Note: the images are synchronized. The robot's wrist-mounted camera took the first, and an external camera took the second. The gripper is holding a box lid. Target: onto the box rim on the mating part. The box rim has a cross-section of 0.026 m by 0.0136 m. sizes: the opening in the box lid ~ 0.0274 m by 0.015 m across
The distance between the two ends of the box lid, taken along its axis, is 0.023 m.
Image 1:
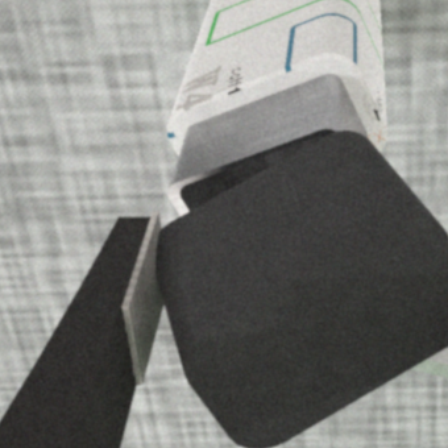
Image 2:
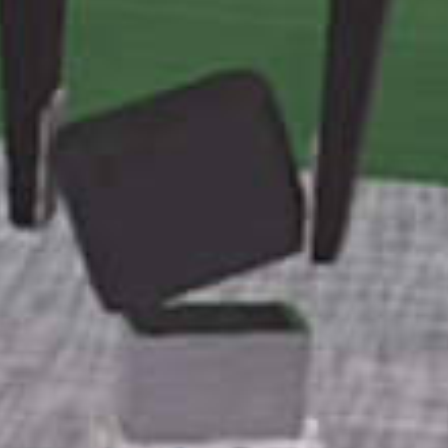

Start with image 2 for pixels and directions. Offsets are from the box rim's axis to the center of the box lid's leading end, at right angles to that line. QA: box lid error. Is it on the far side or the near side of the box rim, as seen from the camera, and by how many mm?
Far side, 1 mm
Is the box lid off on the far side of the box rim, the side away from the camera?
Yes
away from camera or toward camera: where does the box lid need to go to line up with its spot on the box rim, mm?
toward camera, 1 mm
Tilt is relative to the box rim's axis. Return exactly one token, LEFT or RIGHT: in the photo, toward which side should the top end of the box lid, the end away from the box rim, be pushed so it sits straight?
RIGHT
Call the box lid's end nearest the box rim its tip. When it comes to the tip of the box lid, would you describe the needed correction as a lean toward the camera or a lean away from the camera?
Toward
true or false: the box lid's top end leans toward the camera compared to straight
true
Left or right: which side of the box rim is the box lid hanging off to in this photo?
left
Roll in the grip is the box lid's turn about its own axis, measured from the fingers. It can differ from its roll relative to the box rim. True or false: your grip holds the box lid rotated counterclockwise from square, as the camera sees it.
True
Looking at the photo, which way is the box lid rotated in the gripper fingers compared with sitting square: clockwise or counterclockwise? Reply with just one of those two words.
counterclockwise
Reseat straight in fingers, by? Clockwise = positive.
+22.8°
